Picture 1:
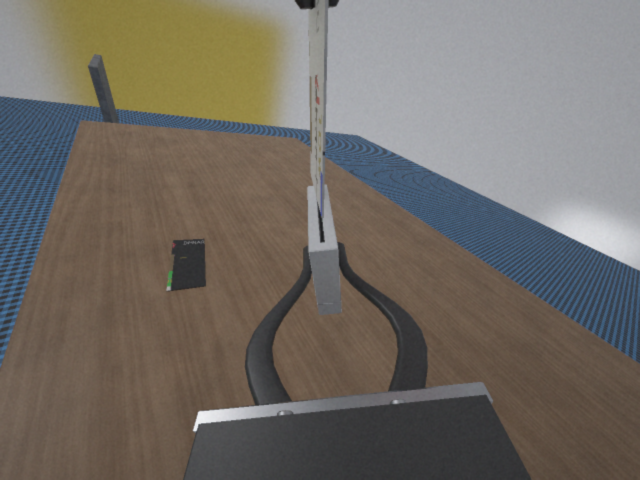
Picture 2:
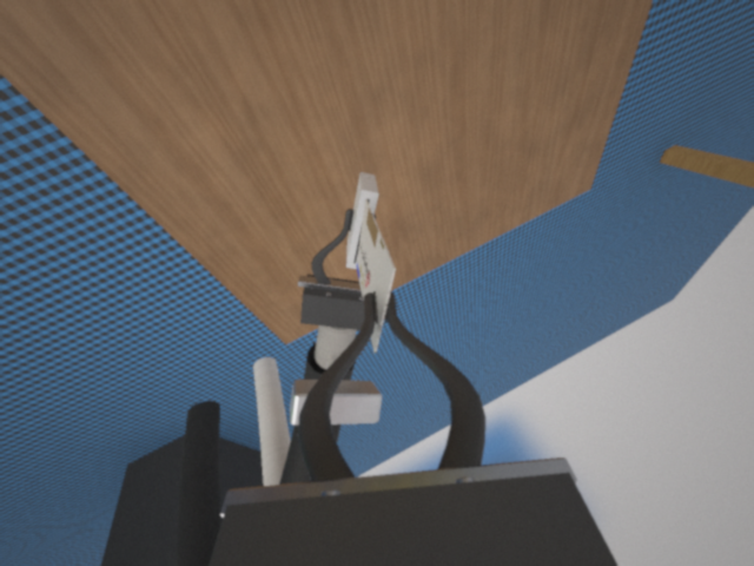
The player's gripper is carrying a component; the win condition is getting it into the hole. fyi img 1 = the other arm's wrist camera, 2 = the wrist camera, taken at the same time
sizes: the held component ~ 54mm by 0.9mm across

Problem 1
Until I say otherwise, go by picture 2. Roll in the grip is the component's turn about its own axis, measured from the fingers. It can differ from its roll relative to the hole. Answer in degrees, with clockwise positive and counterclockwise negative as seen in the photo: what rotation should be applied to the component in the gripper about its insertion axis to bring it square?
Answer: -13.7°
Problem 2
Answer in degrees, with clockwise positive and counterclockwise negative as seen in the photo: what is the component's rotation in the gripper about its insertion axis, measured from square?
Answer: +13.7°
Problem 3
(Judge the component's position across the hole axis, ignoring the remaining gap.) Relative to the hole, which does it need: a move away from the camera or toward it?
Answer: away
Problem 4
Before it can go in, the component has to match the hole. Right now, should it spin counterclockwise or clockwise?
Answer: clockwise
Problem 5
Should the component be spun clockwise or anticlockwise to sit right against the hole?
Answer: clockwise
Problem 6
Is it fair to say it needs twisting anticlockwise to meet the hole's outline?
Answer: No
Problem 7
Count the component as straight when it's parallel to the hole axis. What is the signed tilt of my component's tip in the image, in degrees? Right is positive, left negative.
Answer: -6.3°
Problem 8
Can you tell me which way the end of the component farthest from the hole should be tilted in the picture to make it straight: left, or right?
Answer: Left
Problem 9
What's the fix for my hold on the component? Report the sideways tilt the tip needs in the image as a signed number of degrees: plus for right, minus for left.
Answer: 6.3°
